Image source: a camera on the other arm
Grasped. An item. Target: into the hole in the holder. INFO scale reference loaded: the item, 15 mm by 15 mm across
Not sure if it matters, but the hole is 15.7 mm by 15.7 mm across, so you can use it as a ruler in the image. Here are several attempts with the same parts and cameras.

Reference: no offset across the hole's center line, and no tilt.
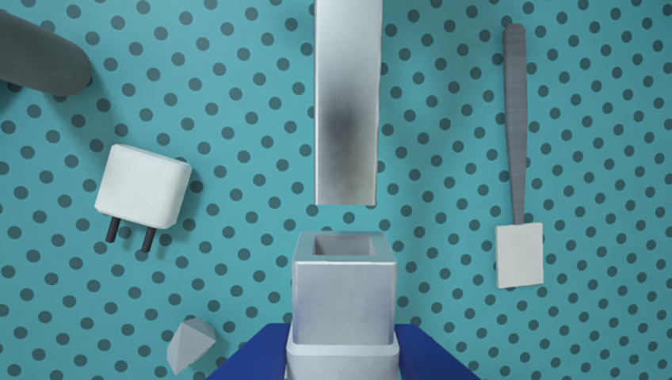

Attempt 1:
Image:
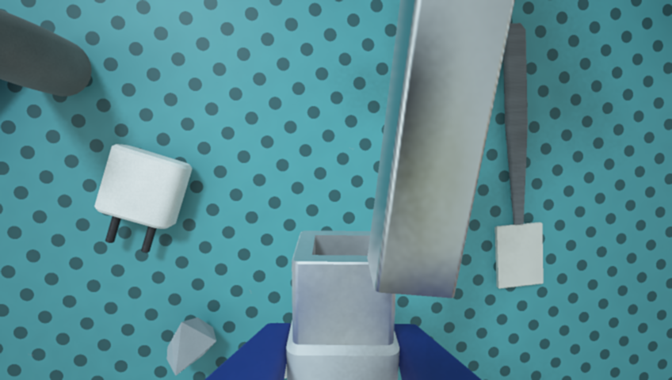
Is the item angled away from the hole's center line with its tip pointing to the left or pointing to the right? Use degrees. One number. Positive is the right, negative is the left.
-5
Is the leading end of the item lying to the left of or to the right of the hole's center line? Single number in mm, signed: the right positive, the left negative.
+14.8
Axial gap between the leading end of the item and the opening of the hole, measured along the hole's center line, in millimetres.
1.3 mm

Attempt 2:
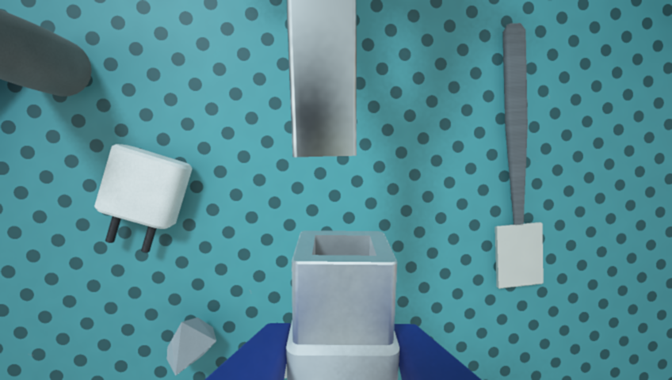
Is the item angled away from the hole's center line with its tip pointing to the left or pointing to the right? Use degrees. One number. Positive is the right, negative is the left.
+2
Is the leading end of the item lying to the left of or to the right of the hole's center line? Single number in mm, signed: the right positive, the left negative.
-5.5
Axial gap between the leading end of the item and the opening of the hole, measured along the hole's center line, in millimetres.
24.1 mm
